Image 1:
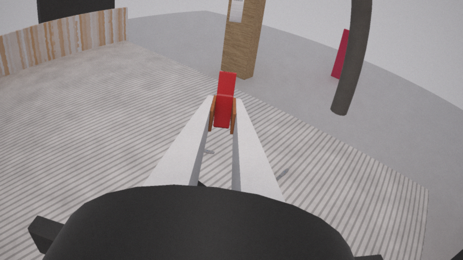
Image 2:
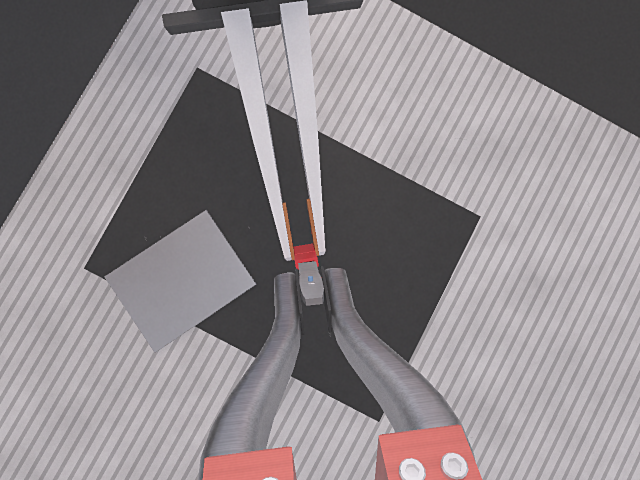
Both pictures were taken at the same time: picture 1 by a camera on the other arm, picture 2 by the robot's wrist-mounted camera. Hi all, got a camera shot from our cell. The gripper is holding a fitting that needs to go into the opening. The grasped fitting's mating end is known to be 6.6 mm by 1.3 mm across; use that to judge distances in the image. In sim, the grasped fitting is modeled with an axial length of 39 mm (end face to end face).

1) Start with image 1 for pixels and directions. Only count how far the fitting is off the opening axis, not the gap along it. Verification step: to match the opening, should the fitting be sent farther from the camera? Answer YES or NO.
YES
